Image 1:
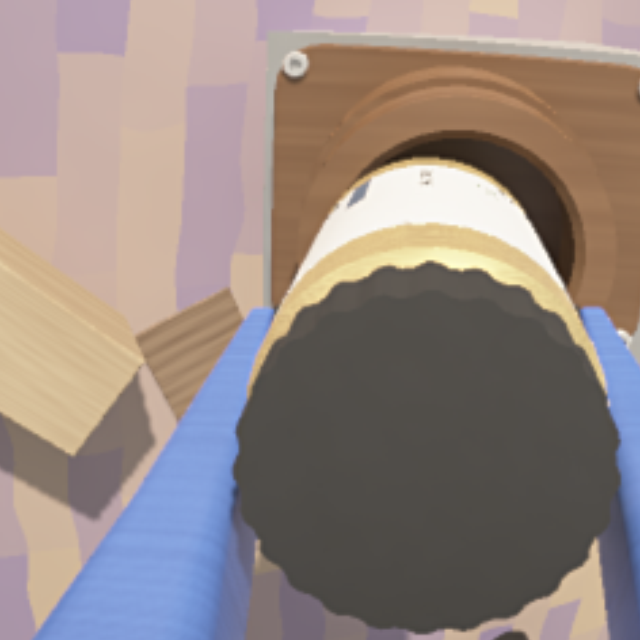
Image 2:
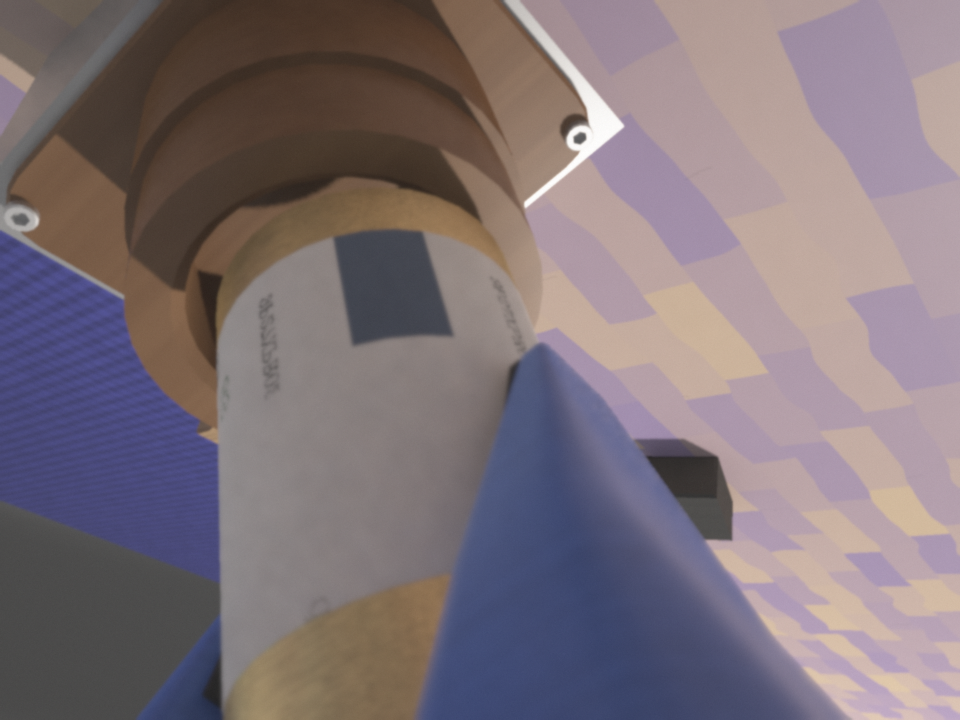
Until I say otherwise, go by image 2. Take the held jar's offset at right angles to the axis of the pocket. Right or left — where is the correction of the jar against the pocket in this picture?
Left

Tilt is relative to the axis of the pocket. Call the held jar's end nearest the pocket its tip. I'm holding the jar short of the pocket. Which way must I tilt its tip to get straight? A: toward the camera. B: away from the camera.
B

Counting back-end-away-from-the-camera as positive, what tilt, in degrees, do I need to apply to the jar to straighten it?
-1.8 degrees

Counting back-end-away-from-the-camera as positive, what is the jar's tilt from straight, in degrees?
1.8 degrees

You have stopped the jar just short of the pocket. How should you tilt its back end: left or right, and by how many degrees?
Left, 1.9°

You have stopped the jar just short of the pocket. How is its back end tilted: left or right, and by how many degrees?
Right, 1.9°

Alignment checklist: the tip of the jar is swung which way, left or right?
left

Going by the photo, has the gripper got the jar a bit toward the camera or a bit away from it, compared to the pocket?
A bit toward the camera, 5 mm.

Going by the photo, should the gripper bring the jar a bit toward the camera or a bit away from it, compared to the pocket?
A bit away from the camera, 5 mm.

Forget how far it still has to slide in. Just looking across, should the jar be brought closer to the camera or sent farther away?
farther away
